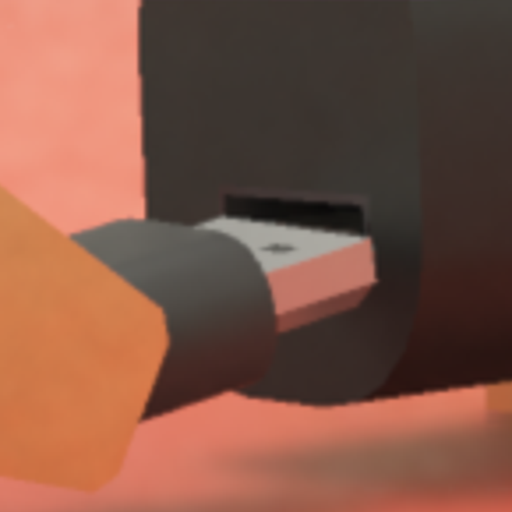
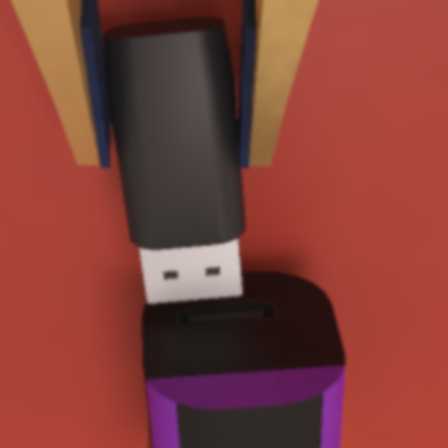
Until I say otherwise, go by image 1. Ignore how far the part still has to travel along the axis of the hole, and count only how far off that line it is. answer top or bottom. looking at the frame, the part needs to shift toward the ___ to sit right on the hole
top

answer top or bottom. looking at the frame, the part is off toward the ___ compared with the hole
bottom

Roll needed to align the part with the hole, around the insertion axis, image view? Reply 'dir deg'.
ccw 3

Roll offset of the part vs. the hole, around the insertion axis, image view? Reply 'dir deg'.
cw 3

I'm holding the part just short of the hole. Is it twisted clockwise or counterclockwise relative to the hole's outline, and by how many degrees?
Clockwise, 3 degrees.

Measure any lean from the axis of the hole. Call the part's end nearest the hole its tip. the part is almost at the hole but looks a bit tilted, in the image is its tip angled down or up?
its tip is angled up.

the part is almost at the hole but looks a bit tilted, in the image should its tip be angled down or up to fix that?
its tip should be angled down.

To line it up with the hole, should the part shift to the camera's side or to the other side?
the other side
